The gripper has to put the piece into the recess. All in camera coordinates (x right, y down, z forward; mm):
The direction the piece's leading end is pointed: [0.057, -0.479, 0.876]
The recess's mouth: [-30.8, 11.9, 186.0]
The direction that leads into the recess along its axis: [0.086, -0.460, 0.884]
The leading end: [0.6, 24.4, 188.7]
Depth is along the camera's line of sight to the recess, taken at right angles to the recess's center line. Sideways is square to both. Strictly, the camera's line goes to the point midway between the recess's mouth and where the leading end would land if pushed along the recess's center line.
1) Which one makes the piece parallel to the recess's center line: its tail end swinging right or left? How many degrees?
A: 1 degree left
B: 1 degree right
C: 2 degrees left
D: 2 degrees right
C
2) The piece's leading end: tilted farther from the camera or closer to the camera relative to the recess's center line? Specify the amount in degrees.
closer, 1 degree
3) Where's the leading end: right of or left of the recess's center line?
right
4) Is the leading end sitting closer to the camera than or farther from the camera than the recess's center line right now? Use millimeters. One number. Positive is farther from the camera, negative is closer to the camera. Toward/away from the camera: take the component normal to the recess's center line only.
3.4
